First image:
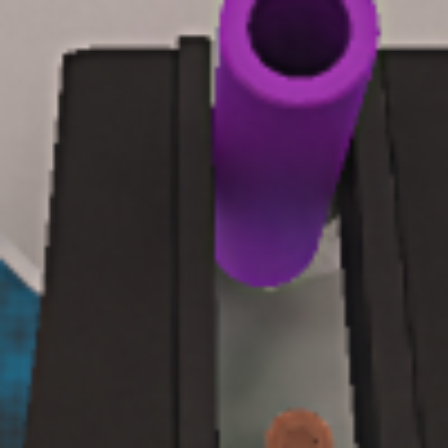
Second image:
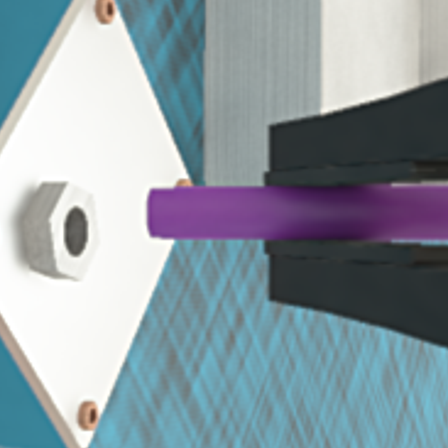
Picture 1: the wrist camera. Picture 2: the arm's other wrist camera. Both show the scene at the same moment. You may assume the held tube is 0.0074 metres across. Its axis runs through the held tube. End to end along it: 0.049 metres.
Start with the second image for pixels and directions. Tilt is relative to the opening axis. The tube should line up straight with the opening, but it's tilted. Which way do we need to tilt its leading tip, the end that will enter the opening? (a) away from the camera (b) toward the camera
a
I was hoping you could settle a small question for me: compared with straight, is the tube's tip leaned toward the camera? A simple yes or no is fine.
Yes
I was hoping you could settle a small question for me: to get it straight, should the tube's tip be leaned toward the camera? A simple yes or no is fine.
No
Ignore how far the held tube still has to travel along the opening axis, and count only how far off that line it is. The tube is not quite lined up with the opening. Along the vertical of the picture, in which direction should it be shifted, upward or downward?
Downward
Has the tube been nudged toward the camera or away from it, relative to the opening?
Toward it
